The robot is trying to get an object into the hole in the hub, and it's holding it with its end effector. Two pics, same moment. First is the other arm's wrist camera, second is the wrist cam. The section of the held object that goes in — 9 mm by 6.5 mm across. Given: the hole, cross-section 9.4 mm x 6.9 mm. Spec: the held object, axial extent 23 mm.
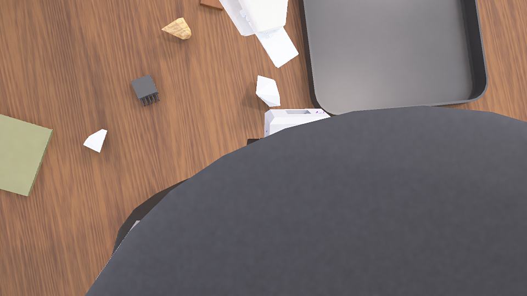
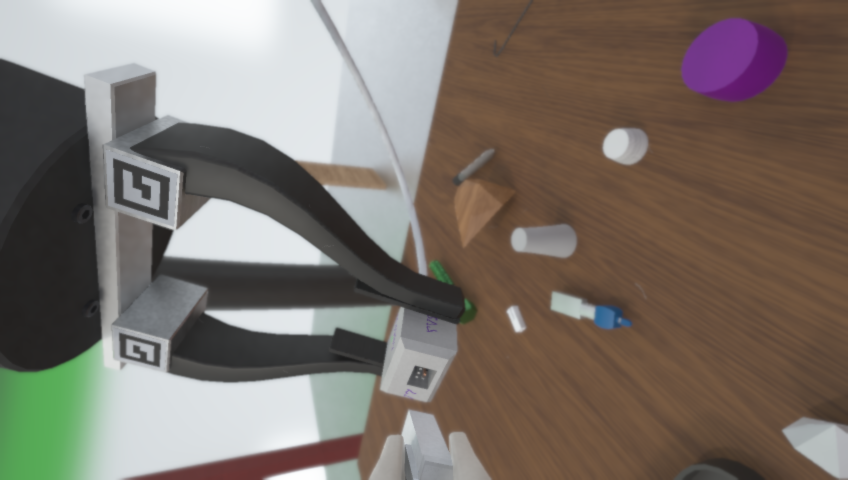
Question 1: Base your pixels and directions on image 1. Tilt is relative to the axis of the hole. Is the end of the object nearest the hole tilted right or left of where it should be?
right
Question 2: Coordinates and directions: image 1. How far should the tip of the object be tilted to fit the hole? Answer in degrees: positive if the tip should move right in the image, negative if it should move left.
-33°
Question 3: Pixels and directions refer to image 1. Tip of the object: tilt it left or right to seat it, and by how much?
Left by 33°
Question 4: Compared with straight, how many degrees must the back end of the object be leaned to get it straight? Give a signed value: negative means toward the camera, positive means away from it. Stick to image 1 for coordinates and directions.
+4°
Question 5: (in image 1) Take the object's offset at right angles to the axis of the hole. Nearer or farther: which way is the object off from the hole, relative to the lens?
Nearer
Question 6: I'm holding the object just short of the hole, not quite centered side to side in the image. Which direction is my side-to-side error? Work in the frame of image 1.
Leftward.
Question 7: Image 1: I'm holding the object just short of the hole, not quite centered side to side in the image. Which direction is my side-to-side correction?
Rightward.
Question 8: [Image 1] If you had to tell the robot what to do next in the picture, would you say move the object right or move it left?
I'd say move it right.
